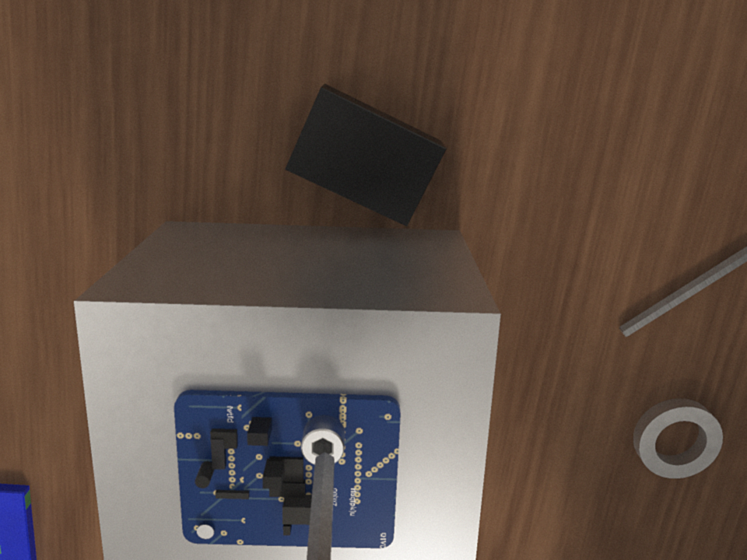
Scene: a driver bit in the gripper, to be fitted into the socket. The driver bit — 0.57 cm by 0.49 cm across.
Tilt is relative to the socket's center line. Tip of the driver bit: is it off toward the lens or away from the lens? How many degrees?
Away from the lens, 2°
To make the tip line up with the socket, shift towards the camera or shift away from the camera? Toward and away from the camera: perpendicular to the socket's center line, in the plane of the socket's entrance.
Away
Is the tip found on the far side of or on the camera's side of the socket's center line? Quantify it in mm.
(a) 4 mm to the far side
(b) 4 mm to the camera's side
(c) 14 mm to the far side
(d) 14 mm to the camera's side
b
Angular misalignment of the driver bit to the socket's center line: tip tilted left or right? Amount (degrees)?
Left, 1°
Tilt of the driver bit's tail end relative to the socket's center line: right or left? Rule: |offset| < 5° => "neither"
neither
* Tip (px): [325, 461]
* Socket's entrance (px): [322, 448]
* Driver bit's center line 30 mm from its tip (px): [320, 536]
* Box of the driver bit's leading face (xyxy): [315, 452, 334, 470]
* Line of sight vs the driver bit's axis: 32°
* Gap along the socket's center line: 12 mm
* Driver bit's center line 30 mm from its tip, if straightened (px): [316, 540]
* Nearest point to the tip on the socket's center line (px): [319, 474]
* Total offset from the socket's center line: 4 mm
